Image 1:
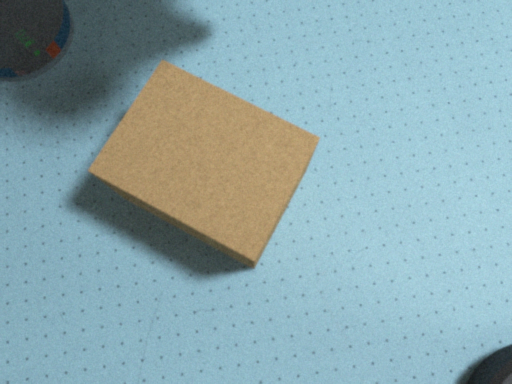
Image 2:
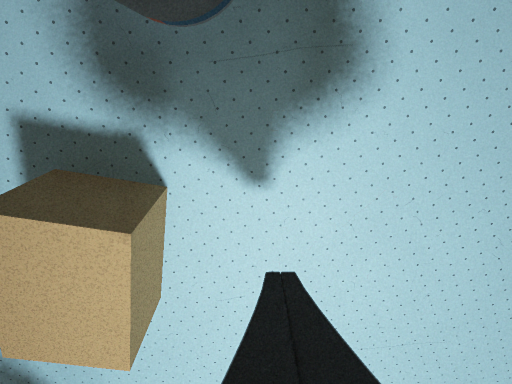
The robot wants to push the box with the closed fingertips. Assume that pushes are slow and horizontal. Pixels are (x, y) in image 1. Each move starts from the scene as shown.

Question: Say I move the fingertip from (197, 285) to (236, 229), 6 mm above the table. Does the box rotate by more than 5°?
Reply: Yes

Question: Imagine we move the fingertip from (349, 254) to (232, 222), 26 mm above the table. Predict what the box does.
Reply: It slides, and turns clockwise by about 10° (seen from above).

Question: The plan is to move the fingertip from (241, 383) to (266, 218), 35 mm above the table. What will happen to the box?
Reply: It slides, and turns counterclockwise by about 25° (seen from above).

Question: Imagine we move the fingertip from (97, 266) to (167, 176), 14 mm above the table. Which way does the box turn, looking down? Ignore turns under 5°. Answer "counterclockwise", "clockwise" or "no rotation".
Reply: clockwise

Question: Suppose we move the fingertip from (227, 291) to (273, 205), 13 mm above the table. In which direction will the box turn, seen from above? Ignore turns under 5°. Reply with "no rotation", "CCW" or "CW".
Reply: CCW

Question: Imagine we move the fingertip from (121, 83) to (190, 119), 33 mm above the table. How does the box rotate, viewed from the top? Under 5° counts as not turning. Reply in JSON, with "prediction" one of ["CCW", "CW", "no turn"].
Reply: {"prediction": "CW"}

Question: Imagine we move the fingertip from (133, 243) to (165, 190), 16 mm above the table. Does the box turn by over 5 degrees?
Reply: Yes.
